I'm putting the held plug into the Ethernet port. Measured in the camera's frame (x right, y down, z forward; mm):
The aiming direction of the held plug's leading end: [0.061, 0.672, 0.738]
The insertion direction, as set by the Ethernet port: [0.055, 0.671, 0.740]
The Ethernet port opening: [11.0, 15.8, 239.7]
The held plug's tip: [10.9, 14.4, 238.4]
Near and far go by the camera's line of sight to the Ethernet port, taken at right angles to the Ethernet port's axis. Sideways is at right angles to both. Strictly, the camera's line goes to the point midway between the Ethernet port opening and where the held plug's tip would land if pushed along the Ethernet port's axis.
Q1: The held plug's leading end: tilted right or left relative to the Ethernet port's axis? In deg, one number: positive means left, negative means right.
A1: 0

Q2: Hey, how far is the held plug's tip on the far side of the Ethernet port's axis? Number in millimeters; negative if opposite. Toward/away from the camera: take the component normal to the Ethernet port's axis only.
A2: 0.1

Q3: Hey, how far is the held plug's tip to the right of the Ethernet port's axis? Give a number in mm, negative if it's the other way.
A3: 0.0

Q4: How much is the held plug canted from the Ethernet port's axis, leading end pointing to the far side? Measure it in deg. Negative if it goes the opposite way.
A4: 0
